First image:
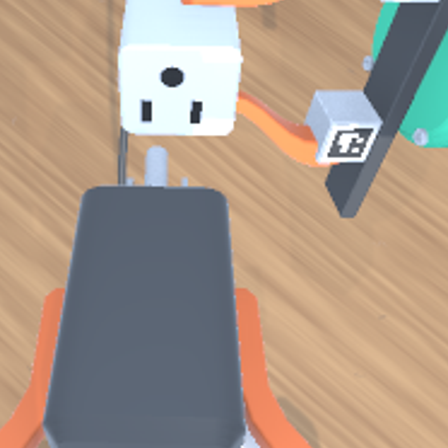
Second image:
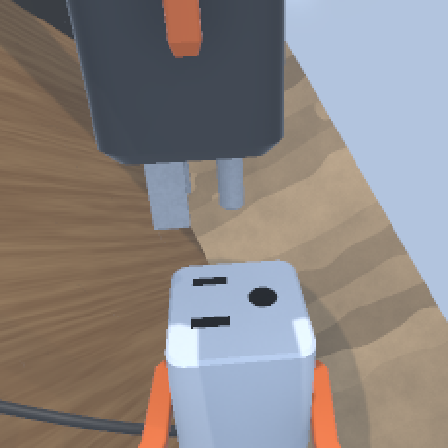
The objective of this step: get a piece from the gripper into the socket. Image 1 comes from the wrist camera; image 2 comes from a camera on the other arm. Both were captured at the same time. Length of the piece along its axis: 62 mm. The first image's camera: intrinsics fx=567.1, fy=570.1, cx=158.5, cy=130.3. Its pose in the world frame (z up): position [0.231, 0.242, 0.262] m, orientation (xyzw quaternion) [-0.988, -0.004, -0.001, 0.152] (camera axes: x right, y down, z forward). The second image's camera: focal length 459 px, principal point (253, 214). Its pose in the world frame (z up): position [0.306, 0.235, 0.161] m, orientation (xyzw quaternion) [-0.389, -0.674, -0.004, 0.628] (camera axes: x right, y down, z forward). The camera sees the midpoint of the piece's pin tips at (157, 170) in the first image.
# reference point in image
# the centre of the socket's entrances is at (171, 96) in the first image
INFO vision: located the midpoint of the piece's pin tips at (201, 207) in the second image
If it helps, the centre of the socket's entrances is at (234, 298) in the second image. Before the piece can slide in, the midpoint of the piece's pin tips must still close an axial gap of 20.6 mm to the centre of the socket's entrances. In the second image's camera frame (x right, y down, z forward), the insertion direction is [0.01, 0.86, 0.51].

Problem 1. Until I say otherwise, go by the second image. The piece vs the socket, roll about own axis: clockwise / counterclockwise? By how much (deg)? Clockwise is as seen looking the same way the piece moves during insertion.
1° counterclockwise

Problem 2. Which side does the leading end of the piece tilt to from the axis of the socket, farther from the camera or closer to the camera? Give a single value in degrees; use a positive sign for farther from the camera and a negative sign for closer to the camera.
0

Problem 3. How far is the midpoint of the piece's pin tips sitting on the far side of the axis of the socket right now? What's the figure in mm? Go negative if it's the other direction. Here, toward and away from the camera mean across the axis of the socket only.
2.9

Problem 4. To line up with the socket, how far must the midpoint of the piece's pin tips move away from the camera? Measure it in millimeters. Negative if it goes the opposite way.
-2.9
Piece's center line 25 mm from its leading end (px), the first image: (153, 263)
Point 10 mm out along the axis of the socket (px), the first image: (171, 122)
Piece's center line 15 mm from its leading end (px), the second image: (194, 133)
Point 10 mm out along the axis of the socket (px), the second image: (232, 260)
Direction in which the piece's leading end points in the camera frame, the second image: [0.02, 0.86, 0.51]
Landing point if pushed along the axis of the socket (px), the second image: (208, 291)
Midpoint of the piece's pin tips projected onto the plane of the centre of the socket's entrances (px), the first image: (160, 112)
